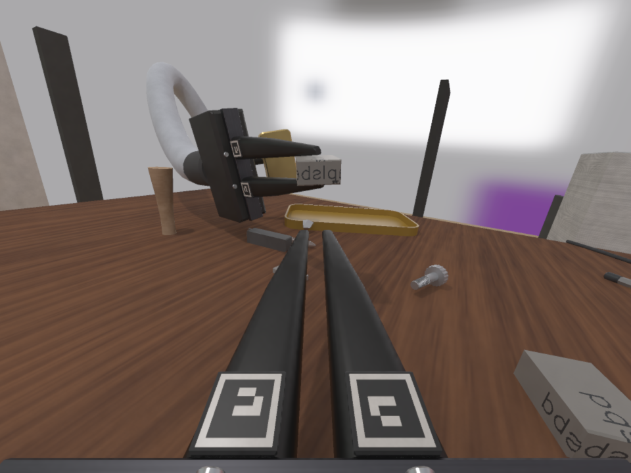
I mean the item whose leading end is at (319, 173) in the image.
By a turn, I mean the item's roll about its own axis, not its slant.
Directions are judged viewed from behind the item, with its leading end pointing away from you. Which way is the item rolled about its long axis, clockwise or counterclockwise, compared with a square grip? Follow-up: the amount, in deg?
Counterclockwise, 7 degrees
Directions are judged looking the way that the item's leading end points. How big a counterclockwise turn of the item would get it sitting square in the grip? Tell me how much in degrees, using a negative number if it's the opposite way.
-7
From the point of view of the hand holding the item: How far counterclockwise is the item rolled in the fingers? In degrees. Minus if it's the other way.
7
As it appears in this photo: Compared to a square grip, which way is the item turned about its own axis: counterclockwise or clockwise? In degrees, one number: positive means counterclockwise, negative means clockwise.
-7
